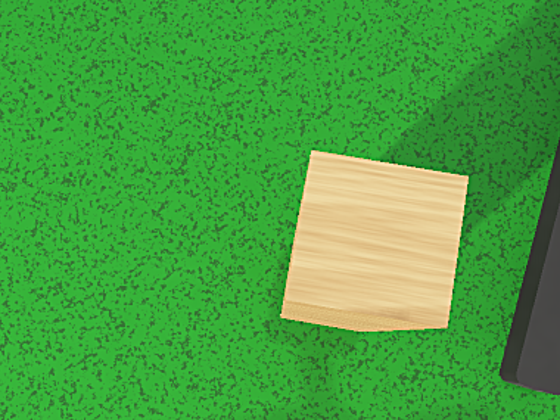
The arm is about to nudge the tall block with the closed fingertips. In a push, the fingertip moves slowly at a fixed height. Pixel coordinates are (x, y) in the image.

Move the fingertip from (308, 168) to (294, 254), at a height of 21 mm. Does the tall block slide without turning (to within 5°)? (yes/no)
no
